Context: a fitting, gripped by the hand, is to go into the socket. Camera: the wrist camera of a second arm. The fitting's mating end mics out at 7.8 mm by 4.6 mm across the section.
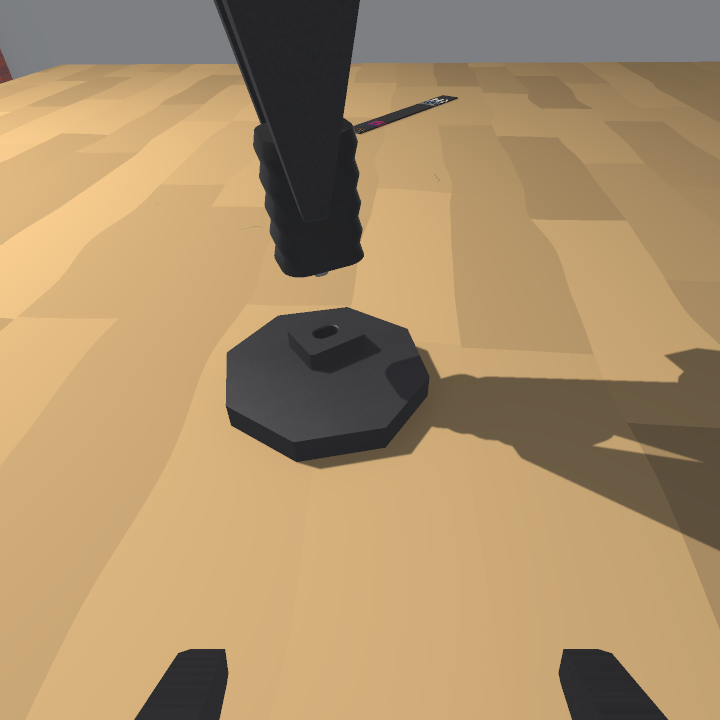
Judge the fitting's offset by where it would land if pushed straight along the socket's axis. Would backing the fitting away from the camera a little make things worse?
No
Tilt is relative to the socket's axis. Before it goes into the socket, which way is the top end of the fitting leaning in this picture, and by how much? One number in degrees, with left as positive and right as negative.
2.3°
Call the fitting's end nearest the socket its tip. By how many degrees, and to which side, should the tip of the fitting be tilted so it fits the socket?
2.3° to the left
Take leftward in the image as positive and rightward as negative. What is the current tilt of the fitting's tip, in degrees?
-2.3°
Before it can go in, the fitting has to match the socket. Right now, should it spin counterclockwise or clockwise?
counterclockwise
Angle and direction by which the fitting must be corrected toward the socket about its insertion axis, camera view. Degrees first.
10.9° counterclockwise
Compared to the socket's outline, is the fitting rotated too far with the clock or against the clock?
with
